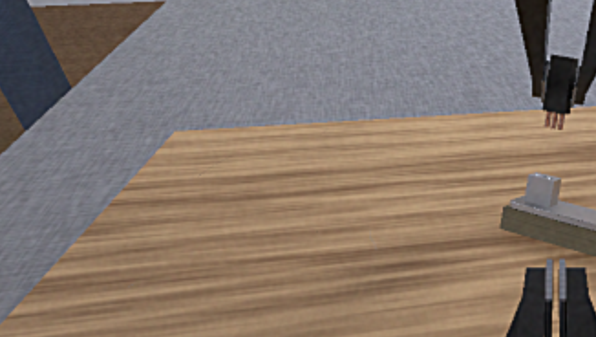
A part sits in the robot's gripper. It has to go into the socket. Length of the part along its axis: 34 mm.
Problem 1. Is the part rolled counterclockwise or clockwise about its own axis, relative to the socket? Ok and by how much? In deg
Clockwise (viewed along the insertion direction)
Unclear from this view: somewhere between 38.0 degrees clockwise and 12.0 degrees counterclockwise. I'd look again from closer, or from another side.
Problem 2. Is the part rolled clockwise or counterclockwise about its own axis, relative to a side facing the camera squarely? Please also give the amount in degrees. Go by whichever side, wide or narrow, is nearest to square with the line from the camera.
Unclear from this view: probably between 66.0 degrees clockwise and 16.0 degrees clockwise. A closer look or another angle would help.
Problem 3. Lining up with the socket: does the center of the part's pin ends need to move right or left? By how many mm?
0.1 mm left
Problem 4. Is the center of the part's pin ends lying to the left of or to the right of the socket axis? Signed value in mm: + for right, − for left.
+0.1
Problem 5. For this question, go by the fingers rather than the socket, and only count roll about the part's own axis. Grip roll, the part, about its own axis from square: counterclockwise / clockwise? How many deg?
Unclear from this view: somewhere between 60.0 degrees clockwise and 10.0 degrees clockwise. I'd look again from closer, or from another side.
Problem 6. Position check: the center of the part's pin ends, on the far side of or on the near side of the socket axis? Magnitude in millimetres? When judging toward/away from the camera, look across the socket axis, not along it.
Can't tell exactly from this view: somewhere between 14.0 mm to the near side and 6.0 mm to the far side. A closer look or another angle would help.
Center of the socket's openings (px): [545, 176]
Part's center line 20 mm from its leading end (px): [560, 87]
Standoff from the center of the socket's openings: 24.2 mm
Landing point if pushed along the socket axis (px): [545, 176]
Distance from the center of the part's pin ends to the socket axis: 0.1 mm
